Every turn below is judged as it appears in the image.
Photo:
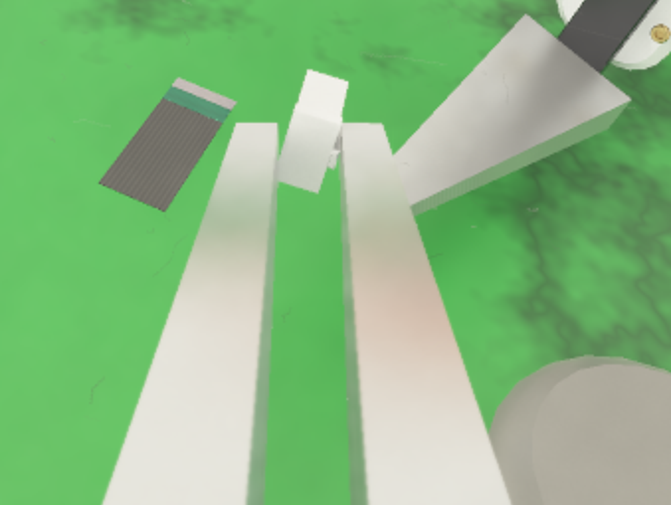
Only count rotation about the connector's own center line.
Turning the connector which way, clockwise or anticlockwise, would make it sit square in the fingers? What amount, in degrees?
14.8° anticlockwise
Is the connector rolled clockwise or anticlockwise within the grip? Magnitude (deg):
14.8° clockwise
